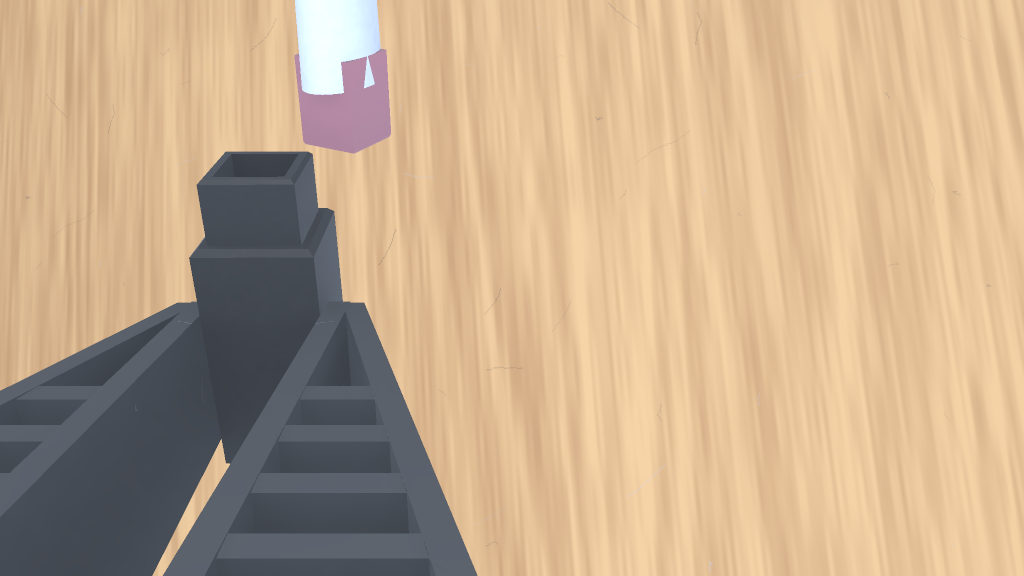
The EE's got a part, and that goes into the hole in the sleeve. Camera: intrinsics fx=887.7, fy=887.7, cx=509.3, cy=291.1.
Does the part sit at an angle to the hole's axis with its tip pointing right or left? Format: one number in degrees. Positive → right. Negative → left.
0
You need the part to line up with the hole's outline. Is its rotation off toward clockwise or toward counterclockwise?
It's off toward clockwise.
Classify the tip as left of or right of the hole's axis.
right
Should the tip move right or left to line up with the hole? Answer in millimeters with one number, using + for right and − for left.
-10
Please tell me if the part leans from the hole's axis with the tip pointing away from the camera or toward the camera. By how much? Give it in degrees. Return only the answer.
away, 1 deg
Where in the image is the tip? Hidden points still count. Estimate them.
[348, 140]
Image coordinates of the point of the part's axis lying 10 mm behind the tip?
[340, 43]
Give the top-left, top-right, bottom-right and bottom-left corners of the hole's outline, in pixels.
[231, 154], [298, 153], [284, 176], [211, 176]
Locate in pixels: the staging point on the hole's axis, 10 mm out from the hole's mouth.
[244, 70]
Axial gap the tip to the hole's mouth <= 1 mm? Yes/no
no
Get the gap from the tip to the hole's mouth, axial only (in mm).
3 mm
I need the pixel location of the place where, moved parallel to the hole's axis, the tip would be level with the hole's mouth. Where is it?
[350, 165]
